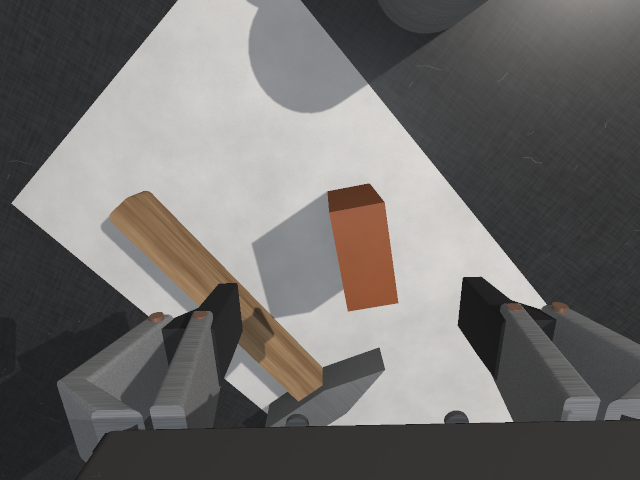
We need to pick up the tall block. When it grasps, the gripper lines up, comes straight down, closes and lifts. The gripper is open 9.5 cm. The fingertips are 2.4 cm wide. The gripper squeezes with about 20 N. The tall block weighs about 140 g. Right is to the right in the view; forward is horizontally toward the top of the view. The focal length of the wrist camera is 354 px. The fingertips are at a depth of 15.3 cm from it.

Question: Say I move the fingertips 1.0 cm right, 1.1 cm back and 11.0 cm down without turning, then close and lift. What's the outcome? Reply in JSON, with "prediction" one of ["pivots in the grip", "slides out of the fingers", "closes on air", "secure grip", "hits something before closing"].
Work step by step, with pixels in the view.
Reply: Open fingertips: (287, 246) and (416, 242)
Their height above the table: 2.8 cm
Way in: clear.
The fingers overlap it by 4.1 cm from their tips.
Width at the pads: 3.6 cm
Once gripped, the pads press on it head-on.
Weight: about 140 g
Center of mass: (359, 242), 0.4 cm horizontally from the middle of where it's gripped
The pads can hold that.
Answer: {"prediction": "secure grip"}

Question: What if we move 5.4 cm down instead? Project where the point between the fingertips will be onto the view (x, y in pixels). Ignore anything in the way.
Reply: (342, 259)

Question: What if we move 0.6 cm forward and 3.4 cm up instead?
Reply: (357, 338)

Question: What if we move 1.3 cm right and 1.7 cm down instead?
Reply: (373, 287)

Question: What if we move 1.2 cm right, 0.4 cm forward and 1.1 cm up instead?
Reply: (382, 309)

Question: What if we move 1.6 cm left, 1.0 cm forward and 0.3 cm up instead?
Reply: (311, 287)

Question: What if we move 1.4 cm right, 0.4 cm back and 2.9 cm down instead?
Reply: (371, 283)

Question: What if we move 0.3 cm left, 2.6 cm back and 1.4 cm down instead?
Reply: (339, 338)

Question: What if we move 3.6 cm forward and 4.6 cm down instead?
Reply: (344, 201)
